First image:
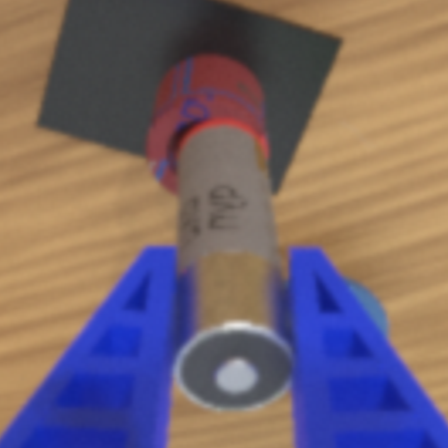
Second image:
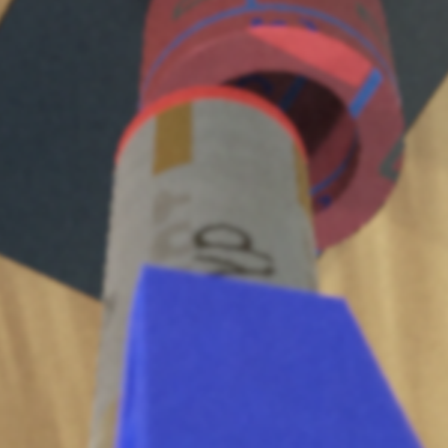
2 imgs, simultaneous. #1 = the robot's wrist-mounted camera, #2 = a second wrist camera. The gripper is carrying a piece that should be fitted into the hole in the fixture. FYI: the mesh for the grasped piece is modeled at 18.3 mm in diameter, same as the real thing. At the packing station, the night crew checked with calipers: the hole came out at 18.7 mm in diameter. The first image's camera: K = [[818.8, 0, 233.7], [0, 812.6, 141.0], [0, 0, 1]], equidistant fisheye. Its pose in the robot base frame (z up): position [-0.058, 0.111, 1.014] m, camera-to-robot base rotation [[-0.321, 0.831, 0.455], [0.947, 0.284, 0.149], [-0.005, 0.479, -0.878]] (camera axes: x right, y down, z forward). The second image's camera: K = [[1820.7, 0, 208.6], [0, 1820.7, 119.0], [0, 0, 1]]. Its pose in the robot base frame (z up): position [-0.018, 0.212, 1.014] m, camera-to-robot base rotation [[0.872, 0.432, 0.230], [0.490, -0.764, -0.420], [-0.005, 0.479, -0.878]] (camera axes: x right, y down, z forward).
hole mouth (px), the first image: [206, 154]
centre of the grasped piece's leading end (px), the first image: [221, 156]
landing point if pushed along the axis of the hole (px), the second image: [211, 106]
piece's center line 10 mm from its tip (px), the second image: [211, 221]
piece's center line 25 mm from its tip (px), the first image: [225, 221]
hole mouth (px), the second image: [270, 149]
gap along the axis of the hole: 13 mm
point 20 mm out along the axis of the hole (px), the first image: [202, 201]
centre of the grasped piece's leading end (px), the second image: [211, 170]
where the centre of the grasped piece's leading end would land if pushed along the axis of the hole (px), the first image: [222, 128]
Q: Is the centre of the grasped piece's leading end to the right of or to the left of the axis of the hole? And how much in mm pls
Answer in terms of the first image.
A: 3 mm right
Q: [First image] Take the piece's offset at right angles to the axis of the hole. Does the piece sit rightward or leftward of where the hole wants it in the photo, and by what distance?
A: Rightward, 3 mm
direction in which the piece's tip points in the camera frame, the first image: [-0.04, -0.48, 0.88]
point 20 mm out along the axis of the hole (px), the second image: [276, 254]
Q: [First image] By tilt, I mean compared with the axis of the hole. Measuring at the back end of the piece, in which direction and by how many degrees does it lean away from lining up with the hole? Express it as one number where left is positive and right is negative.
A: -3°
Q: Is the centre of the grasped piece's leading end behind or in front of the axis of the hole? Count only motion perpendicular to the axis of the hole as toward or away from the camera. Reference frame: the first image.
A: in front
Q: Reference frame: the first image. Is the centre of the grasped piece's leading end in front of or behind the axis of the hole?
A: in front
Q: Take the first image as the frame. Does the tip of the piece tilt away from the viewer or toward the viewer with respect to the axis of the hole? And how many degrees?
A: 0°
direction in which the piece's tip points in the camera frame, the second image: [0.00, -0.44, 0.90]
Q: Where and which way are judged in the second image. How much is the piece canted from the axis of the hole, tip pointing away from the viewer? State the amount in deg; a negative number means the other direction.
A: 3
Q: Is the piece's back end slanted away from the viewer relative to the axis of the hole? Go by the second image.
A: no
